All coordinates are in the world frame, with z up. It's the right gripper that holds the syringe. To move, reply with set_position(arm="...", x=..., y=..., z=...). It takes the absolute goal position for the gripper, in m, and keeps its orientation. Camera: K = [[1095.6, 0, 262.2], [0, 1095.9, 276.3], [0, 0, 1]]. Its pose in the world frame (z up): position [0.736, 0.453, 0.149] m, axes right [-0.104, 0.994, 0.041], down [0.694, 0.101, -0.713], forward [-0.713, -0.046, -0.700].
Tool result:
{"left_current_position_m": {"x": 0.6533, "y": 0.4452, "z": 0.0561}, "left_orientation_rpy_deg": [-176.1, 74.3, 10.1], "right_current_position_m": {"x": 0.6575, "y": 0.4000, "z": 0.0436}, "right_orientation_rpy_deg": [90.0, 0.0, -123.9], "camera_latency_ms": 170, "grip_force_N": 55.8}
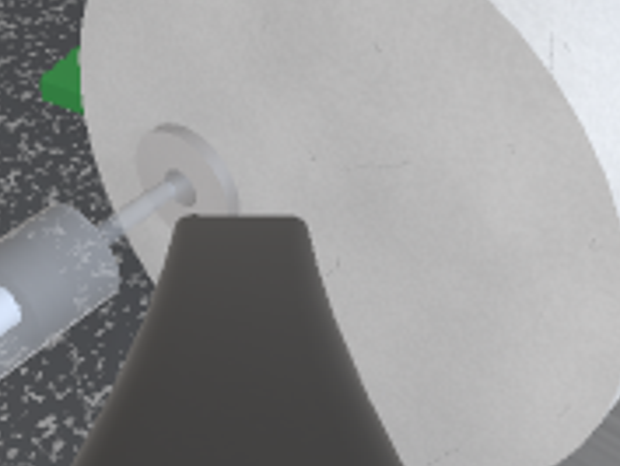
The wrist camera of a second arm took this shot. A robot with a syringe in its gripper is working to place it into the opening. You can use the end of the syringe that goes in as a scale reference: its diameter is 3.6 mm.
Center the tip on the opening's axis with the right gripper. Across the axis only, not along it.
set_position(arm="right", x=0.6587, y=0.4018, z=0.0448)
